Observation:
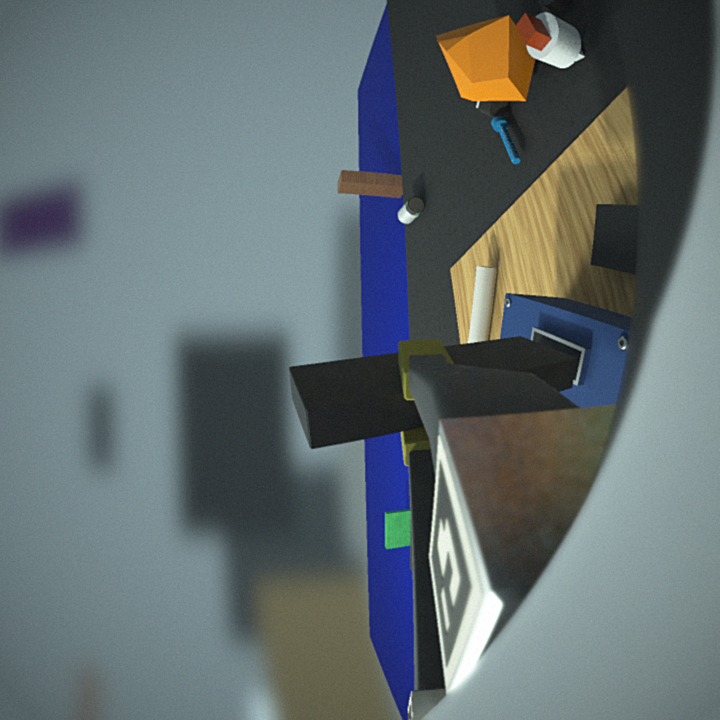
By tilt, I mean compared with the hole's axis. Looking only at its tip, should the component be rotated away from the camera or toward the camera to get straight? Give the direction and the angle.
Toward the camera, 5°
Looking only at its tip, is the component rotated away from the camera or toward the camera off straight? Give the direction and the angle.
Away from the camera, 5°
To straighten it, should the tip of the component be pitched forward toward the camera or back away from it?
The tip should be pitched forward toward the camera.
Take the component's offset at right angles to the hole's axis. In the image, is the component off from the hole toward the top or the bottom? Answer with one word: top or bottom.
bottom
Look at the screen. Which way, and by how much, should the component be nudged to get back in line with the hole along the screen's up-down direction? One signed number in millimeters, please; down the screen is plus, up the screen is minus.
-2.8 mm
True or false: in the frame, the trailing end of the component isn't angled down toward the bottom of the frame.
False
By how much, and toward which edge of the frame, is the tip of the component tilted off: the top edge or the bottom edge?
6° toward the top edge
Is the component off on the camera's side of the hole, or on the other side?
the camera's side
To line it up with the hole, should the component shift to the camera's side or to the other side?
the other side
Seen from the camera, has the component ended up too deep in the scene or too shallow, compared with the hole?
Too shallow
